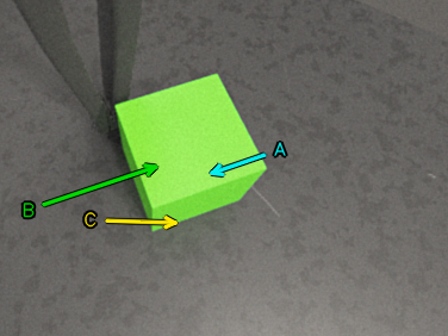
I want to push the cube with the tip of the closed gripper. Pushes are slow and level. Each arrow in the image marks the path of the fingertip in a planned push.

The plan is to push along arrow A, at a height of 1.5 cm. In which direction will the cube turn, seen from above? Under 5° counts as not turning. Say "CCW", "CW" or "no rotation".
CW
